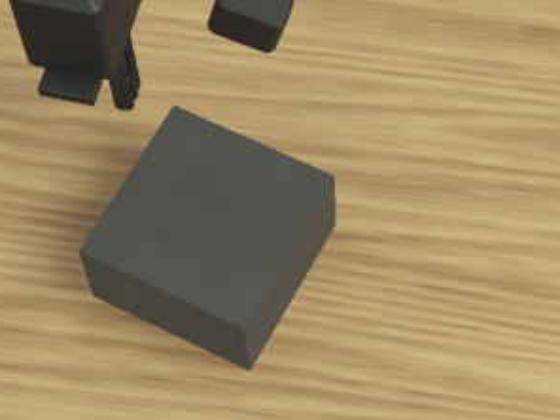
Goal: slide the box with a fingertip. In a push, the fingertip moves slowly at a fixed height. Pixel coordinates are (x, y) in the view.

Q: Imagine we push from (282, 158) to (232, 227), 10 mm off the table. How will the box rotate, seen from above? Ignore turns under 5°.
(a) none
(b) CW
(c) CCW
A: a
